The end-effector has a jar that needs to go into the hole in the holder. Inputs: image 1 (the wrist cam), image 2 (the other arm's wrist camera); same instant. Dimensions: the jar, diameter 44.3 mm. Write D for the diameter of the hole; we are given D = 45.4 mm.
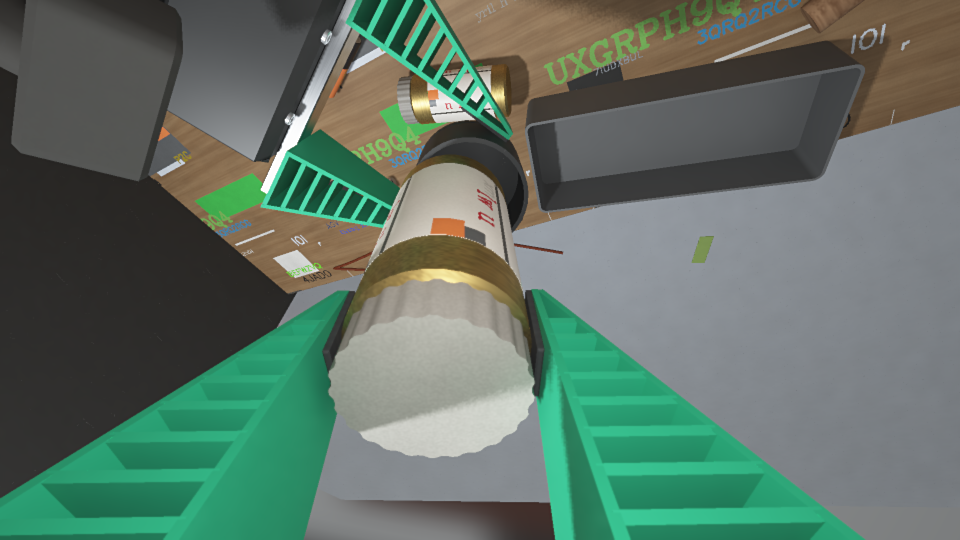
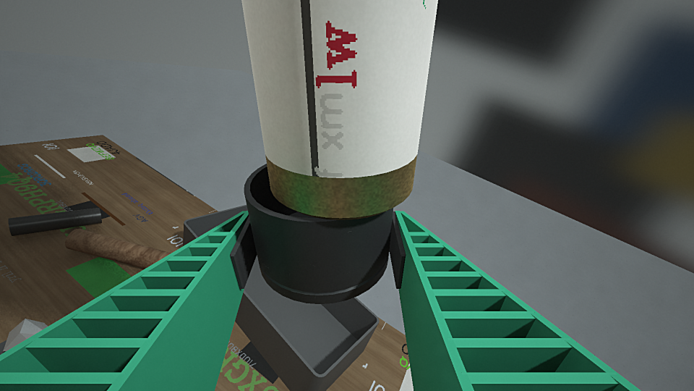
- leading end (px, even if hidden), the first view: [452, 206]
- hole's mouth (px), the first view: [469, 198]
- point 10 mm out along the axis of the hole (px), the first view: [469, 207]
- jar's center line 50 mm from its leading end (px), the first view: [445, 268]
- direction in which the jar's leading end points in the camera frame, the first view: [-0.02, -0.53, 0.85]
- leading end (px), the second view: [341, 183]
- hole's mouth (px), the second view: [321, 179]
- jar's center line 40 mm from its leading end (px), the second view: [340, 41]
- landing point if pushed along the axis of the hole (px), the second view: [341, 184]
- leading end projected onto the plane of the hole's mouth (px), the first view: [452, 206]
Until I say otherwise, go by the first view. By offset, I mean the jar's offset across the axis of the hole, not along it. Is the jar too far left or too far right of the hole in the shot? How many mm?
Left, 6.8 mm
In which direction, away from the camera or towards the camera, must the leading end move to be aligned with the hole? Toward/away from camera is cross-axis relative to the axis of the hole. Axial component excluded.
towards
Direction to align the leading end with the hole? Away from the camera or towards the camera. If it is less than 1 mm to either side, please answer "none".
towards
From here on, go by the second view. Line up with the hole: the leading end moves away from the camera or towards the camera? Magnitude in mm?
away, 4.1 mm
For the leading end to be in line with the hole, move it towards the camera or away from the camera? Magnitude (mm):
away, 4.1 mm
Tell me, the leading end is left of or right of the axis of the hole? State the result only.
right
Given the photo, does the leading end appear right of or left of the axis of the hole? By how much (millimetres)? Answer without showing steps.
right, 6.8 mm
